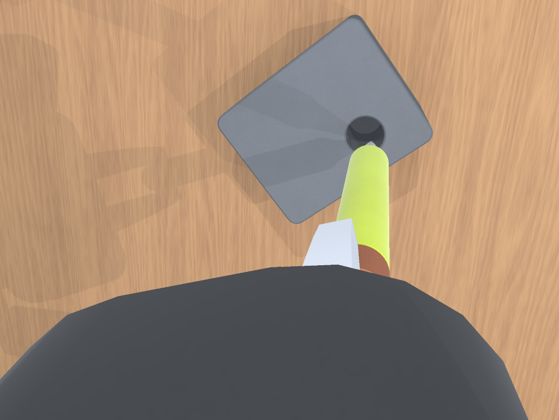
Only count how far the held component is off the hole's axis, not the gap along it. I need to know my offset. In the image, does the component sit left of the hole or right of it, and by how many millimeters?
Right of it, 3 mm
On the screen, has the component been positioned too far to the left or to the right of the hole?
It has been positioned too far to the right.
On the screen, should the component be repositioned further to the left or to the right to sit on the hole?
It should be repositioned further to the left.
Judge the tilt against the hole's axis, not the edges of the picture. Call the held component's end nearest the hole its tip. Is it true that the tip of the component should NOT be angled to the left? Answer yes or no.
no
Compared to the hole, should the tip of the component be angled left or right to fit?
Left.
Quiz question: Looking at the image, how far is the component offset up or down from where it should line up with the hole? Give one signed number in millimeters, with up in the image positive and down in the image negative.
-2 mm
